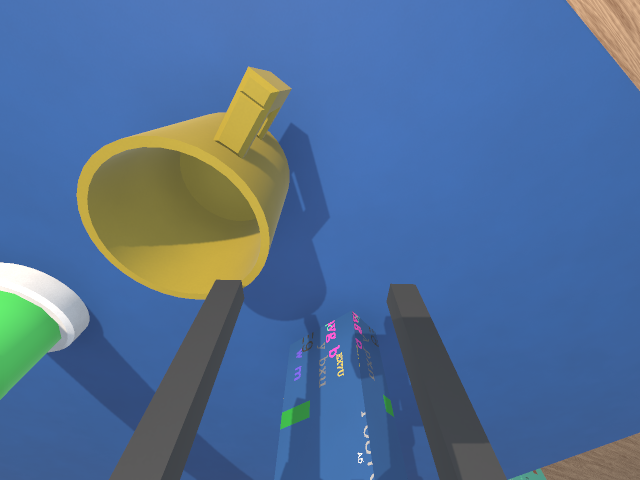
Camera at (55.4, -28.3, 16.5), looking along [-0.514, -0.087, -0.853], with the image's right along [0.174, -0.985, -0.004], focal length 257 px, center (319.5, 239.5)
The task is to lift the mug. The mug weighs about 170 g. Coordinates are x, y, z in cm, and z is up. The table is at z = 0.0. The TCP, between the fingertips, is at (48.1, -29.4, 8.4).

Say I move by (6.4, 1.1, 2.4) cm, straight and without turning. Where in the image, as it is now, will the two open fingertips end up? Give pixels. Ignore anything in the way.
(162, 124) and (457, 132)

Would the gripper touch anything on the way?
No.
